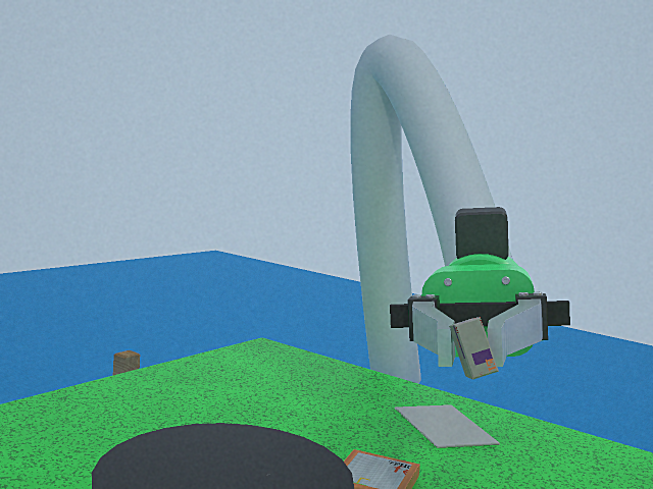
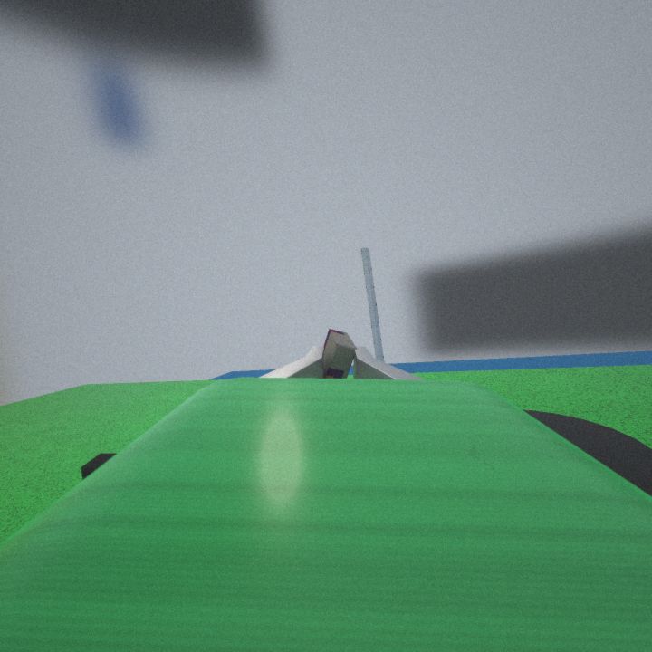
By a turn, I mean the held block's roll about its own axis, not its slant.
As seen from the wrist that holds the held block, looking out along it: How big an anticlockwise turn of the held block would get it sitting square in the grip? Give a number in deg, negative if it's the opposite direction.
17
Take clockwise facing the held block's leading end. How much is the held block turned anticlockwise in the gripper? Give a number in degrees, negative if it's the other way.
17
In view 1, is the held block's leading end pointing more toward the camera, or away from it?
toward
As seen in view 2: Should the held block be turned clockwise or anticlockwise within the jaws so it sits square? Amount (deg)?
17° anticlockwise
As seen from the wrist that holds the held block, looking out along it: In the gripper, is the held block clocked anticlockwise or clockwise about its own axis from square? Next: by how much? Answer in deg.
17° clockwise
